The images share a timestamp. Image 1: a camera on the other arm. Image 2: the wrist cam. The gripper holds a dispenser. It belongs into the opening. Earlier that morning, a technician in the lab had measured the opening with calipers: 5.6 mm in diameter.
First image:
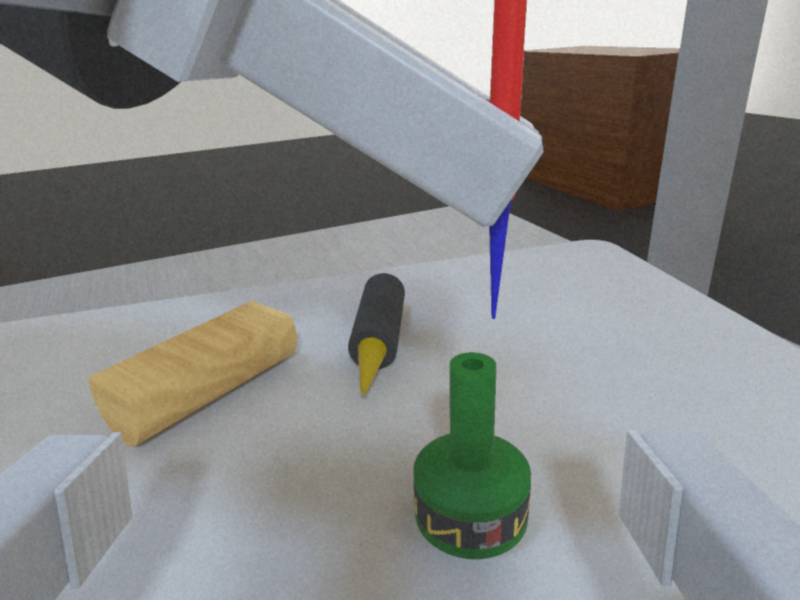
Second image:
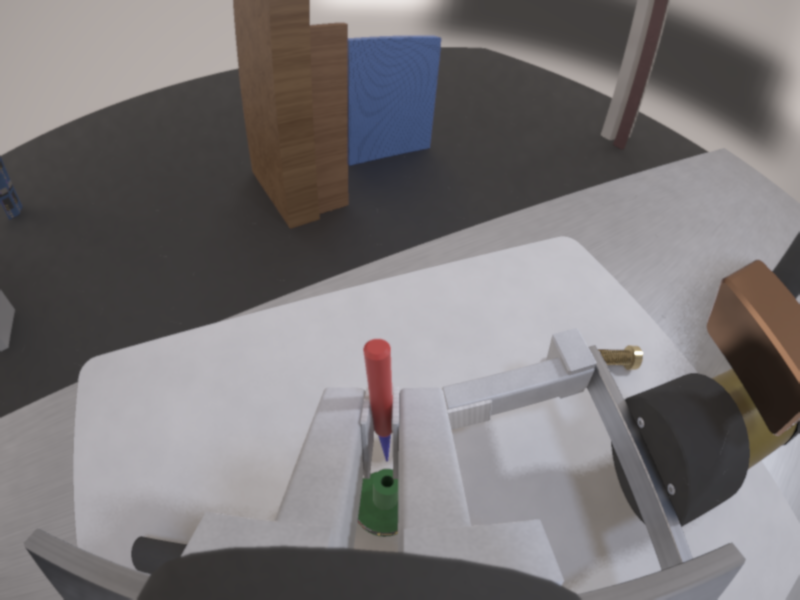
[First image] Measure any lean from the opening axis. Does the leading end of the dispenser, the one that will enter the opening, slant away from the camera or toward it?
toward
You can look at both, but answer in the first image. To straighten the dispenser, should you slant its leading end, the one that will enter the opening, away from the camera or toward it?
away
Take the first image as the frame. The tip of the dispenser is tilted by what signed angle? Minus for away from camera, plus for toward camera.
+4°
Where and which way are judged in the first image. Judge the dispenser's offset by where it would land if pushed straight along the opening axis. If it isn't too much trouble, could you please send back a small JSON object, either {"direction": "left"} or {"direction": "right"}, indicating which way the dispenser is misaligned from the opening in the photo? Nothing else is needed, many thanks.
{"direction": "right"}
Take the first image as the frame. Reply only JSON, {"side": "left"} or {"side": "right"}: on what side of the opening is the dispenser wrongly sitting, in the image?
{"side": "right"}
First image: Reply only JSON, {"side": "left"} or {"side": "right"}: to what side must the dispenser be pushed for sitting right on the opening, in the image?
{"side": "left"}
